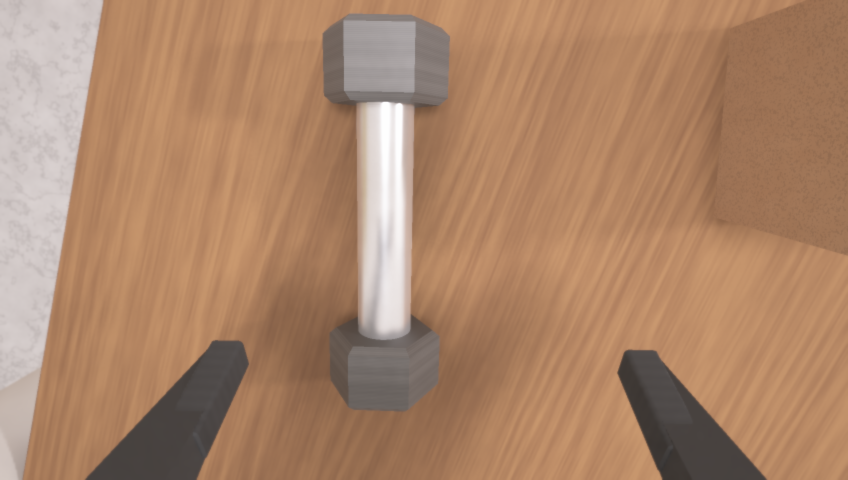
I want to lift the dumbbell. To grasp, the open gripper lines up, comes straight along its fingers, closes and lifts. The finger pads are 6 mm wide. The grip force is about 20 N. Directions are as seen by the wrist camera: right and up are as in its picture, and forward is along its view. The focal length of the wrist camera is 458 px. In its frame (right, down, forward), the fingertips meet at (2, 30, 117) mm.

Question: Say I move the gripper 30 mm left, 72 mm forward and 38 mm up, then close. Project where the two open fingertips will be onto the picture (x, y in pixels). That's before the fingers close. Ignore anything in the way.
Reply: (243, 218) and (472, 222)

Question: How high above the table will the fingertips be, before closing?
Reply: 35 mm

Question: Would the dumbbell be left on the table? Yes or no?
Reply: Yes

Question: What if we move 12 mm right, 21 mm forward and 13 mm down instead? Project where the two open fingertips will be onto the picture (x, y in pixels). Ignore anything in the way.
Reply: (313, 378) and (630, 385)

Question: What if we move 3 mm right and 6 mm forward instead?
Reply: (266, 347) and (622, 355)

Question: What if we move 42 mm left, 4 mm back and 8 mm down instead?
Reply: (72, 388) and (453, 397)

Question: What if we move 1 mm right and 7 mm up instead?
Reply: (249, 324) and (621, 333)

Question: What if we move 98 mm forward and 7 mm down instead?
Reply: (327, 315) and (530, 320)

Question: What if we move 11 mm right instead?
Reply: (289, 352) and (663, 361)
